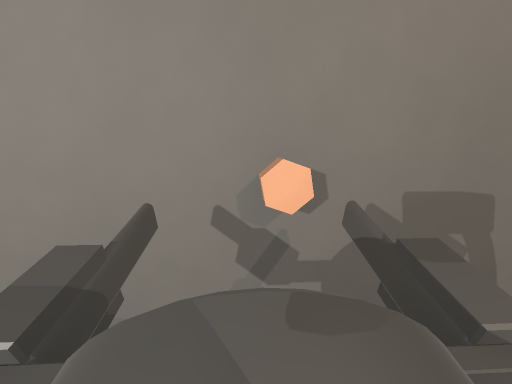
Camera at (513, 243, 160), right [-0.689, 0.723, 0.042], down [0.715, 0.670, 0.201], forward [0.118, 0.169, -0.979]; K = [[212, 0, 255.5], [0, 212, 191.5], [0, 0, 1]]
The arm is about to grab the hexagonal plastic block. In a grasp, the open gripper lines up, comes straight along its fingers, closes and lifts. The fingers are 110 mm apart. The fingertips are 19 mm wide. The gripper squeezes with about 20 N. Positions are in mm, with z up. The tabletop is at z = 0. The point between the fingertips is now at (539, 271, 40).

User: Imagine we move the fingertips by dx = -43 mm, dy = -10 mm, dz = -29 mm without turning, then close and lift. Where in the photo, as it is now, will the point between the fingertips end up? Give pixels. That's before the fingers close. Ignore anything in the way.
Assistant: (282, 148)

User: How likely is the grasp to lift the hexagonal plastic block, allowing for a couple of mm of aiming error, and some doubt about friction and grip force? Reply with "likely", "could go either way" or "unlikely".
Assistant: unlikely

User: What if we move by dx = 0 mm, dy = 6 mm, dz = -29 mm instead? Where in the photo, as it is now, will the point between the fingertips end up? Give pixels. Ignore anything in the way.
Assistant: (256, 207)

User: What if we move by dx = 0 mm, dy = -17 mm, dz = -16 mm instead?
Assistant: (231, 189)

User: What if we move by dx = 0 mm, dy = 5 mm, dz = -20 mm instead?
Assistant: (255, 209)

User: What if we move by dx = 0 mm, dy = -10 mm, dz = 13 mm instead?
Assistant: (238, 209)

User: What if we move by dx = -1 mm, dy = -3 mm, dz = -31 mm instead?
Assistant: (248, 197)

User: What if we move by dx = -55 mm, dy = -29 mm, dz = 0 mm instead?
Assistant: (281, 107)

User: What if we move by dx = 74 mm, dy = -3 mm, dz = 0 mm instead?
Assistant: (167, 293)
